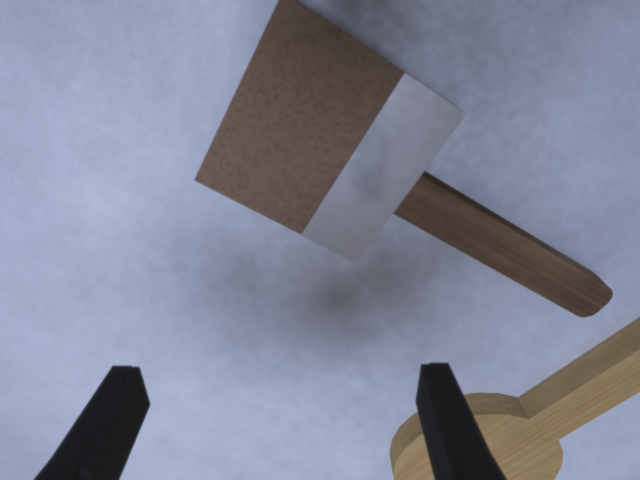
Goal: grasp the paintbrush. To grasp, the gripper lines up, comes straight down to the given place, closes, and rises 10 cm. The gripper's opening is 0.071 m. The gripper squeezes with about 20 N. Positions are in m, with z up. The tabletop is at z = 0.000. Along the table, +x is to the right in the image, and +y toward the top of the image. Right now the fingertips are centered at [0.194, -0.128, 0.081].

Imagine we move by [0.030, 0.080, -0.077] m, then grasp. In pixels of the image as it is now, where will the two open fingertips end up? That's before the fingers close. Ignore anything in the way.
[270, 28] and [486, 27]

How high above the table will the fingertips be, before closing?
0.004 m

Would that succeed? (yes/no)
no

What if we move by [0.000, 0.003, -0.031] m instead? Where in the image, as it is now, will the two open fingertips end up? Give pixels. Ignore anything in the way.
[178, 303] and [398, 301]

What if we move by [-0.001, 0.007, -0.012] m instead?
[152, 332] and [408, 330]

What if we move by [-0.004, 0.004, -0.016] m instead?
[150, 330] and [395, 327]

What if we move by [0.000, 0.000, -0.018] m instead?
[167, 337] and [405, 335]

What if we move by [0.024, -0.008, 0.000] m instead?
[241, 405] and [503, 402]

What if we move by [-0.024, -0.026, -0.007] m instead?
[93, 428] and [325, 425]

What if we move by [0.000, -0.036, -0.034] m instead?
[197, 381] and [388, 379]
